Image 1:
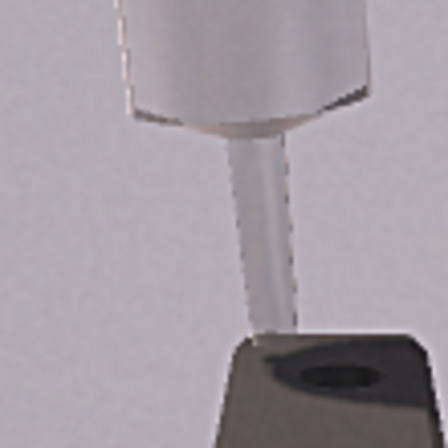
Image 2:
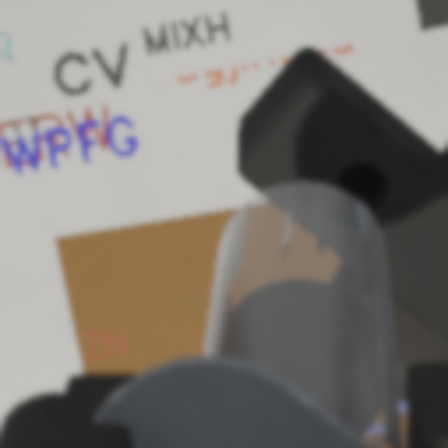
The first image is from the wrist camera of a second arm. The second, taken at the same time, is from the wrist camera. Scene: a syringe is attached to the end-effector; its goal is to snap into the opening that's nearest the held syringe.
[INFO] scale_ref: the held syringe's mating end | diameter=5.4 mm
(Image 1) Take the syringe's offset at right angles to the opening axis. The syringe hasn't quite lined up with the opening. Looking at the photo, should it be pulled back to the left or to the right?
It should be pulled back to the right.
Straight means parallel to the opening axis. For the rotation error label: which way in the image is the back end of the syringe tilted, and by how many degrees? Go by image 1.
Left, 5°
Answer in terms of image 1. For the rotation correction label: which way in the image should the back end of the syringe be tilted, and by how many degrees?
Right, 5°
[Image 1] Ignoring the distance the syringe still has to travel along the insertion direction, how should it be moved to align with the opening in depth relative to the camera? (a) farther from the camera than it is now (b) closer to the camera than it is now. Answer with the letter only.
b
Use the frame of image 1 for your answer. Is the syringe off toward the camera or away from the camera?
away from the camera
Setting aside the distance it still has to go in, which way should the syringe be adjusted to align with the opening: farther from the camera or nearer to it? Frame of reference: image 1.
Nearer
